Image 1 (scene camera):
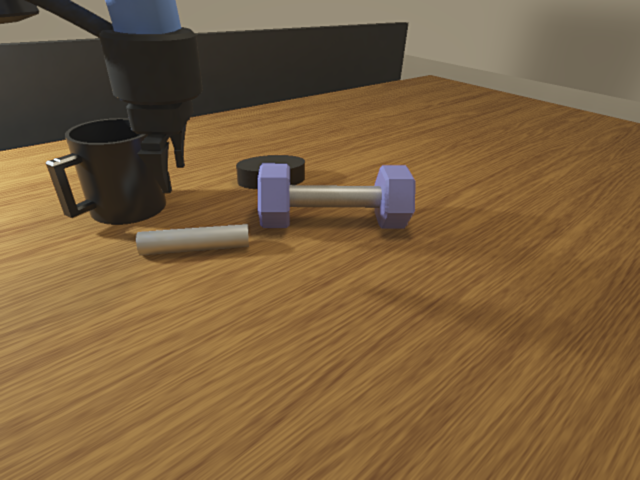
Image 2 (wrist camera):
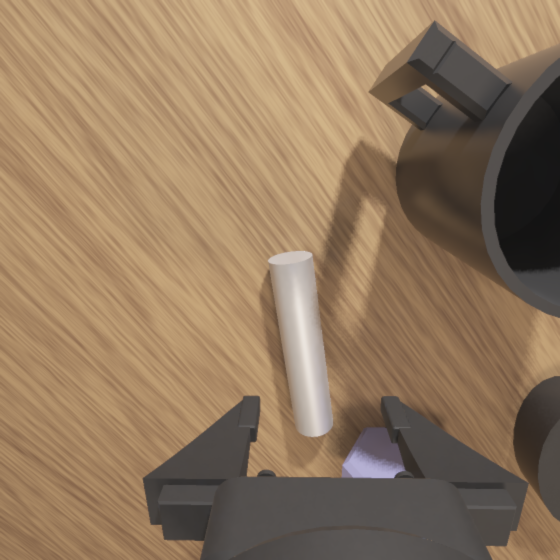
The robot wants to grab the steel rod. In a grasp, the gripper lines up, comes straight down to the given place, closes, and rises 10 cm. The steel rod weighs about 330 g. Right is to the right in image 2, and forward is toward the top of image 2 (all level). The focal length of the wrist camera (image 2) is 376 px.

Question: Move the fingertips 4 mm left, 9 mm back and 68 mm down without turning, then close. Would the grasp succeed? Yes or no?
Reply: Yes

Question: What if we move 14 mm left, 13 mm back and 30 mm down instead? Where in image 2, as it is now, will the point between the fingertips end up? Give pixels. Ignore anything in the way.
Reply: [285, 384]

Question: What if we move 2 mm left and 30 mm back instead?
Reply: [313, 464]

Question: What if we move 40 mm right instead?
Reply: [425, 405]

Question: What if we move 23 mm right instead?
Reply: [380, 404]

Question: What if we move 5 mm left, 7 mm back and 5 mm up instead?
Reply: [306, 425]

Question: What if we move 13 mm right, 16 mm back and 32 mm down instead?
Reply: [342, 389]

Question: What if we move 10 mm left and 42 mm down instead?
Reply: [294, 348]
